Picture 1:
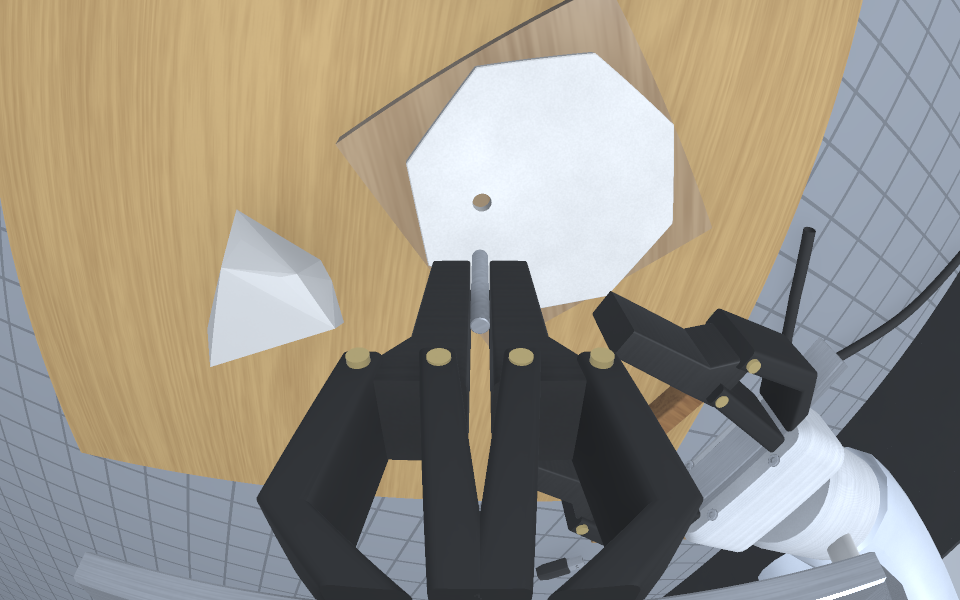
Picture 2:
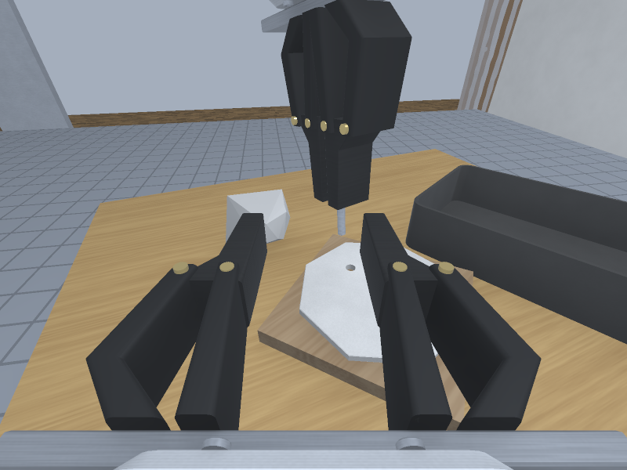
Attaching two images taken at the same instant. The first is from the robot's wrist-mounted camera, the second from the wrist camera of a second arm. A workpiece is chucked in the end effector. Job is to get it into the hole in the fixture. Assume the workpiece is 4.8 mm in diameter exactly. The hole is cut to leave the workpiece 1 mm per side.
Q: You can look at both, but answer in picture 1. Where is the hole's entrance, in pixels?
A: (482, 202)

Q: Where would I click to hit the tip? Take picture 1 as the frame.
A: (480, 256)

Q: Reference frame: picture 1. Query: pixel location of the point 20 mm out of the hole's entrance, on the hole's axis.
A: (489, 225)

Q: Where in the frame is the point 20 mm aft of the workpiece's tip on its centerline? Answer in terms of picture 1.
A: (480, 290)

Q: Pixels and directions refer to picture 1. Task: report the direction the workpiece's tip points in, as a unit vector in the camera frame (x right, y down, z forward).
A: [0.00, -0.53, 0.85]

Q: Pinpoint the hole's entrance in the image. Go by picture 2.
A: (350, 267)

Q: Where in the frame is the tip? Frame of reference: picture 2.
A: (341, 233)

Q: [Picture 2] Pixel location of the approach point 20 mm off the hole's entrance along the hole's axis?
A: (352, 244)

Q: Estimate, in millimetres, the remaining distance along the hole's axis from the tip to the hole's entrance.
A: 28.3 mm

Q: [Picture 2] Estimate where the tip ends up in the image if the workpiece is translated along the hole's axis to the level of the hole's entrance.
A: (339, 267)

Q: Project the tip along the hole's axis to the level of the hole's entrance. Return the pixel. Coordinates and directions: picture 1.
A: (471, 219)

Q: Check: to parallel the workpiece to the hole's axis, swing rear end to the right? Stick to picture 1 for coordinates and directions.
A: yes

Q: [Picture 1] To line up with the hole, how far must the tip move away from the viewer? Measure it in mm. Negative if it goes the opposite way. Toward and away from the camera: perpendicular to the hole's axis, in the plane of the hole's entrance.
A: -5.3

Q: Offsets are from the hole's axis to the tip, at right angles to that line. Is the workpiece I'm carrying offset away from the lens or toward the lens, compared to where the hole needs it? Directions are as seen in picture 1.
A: It's offset away from the lens.
